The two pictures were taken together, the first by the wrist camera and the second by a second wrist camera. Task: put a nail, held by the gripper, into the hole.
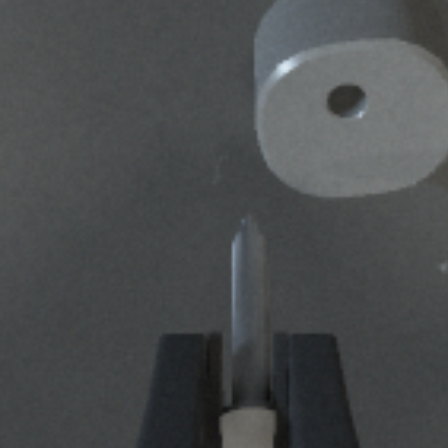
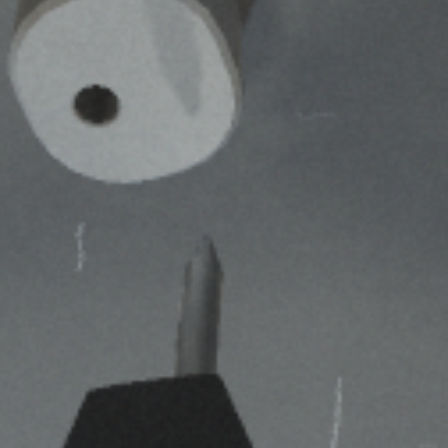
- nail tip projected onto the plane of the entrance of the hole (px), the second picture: [207, 182]
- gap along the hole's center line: 10 mm
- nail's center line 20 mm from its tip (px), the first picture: [250, 321]

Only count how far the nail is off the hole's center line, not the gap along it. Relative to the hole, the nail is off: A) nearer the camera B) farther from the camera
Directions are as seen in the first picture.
B

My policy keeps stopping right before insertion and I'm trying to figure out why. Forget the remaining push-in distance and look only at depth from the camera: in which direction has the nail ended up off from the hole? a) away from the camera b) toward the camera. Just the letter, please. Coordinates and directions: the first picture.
a
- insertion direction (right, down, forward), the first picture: [0.00, -0.66, 0.75]
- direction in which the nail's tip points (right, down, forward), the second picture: [0.07, -0.68, 0.73]
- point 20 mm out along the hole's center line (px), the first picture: [358, 203]
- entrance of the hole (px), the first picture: [347, 102]
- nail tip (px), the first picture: [249, 215]
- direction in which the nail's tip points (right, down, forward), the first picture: [-0.01, -0.62, 0.79]
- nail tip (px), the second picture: [206, 236]
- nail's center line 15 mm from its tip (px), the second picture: [198, 330]

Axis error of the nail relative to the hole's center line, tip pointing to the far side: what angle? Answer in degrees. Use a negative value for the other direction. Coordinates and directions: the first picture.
3

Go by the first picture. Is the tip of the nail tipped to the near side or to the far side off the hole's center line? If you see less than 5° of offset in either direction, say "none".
none
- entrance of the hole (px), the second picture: [96, 105]
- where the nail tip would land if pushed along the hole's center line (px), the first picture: [249, 167]
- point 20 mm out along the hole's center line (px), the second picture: [84, 220]
